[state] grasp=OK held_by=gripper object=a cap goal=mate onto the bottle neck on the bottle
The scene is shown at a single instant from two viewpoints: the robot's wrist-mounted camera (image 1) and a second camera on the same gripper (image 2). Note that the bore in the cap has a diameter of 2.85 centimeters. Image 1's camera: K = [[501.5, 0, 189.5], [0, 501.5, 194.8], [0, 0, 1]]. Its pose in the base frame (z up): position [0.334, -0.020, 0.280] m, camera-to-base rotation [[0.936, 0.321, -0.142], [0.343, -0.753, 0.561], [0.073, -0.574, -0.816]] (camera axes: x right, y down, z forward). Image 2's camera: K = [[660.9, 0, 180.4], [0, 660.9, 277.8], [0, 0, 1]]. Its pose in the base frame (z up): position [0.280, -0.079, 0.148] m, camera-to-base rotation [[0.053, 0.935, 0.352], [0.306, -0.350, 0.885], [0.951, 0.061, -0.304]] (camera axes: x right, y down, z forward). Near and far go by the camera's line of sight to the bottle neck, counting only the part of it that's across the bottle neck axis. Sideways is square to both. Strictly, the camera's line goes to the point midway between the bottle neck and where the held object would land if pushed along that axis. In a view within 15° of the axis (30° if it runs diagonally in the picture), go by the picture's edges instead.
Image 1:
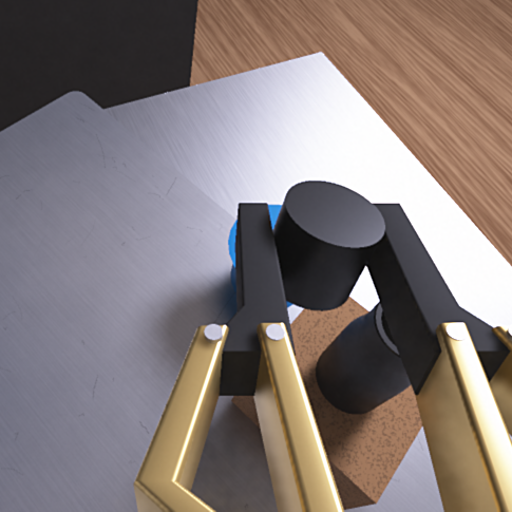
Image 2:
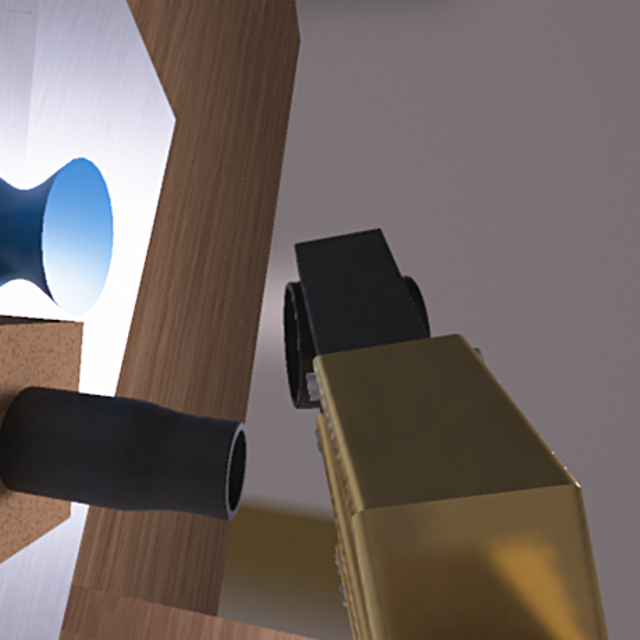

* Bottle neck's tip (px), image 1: (412, 325)
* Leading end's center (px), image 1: (306, 274)
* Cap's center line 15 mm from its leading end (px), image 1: (319, 244)
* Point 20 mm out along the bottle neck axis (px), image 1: (438, 303)
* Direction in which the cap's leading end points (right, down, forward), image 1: [-0.16, 0.77, 0.62]
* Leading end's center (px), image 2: (291, 345)
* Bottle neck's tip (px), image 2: (237, 470)
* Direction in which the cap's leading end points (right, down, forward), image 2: [-1.00, 0.05, 0.04]
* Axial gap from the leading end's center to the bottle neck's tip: 15.6 mm
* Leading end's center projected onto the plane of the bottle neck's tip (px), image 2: (230, 339)
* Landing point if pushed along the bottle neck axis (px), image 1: (295, 293)
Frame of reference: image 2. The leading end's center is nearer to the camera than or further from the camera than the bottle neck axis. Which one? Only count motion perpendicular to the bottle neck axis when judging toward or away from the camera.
Nearer
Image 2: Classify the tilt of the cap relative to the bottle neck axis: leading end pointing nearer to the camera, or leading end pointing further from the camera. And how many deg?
14 degrees nearer
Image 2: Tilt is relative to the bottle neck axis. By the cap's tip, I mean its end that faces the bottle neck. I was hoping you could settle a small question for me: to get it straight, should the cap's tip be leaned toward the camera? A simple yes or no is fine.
No
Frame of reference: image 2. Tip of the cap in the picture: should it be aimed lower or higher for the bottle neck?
higher
